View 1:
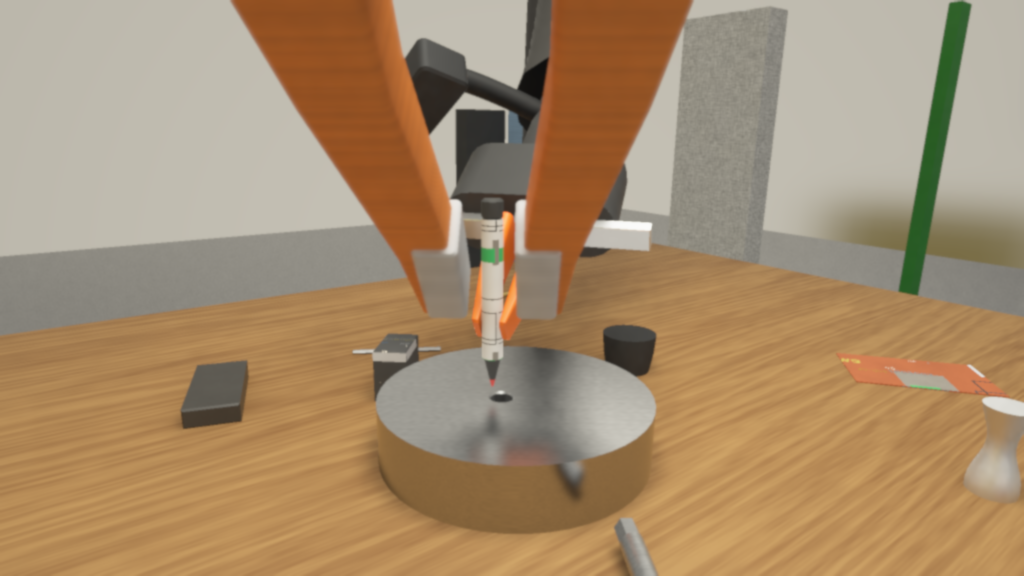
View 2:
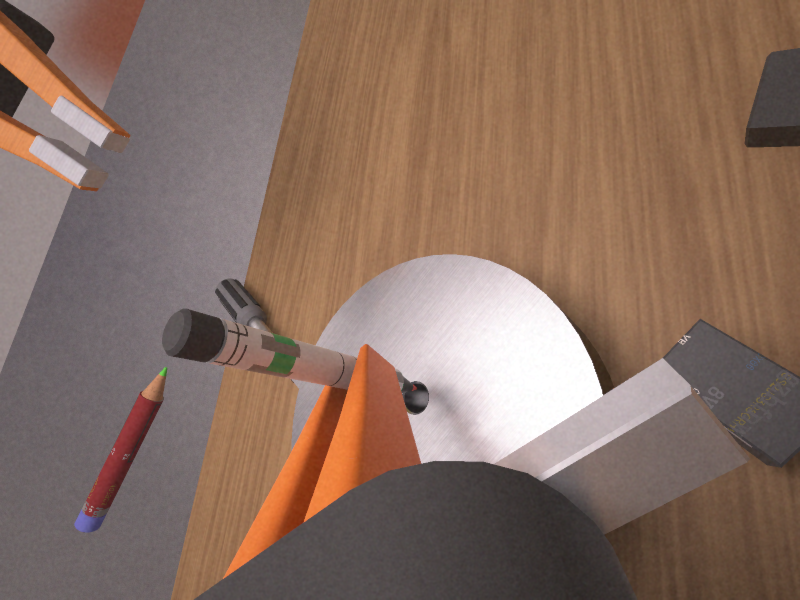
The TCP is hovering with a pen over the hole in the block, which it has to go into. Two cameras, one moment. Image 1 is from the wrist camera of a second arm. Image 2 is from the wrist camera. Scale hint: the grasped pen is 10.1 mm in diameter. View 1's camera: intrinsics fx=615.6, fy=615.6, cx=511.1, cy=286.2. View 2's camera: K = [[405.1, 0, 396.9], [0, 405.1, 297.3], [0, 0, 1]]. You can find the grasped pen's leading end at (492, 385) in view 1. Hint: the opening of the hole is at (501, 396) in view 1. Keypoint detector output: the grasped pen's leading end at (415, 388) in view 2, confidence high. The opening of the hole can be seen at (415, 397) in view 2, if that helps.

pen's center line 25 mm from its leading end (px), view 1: (492, 337)
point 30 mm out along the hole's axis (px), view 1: (502, 338)
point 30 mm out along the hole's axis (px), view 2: (365, 388)
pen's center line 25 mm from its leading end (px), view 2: (373, 378)
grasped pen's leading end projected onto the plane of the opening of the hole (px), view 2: (423, 390)
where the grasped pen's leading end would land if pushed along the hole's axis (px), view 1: (492, 396)
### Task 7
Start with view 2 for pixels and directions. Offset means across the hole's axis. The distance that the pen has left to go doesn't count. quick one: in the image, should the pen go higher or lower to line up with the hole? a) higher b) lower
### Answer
b
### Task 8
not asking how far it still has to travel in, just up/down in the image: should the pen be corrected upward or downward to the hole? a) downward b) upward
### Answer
a
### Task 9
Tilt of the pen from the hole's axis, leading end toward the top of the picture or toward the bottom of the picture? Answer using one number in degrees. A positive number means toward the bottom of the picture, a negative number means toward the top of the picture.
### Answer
0
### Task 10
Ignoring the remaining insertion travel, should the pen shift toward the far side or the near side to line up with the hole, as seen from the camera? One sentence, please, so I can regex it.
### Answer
It should shift toward the far side.
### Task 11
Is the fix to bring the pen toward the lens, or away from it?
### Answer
Away from the lens, 3 mm.
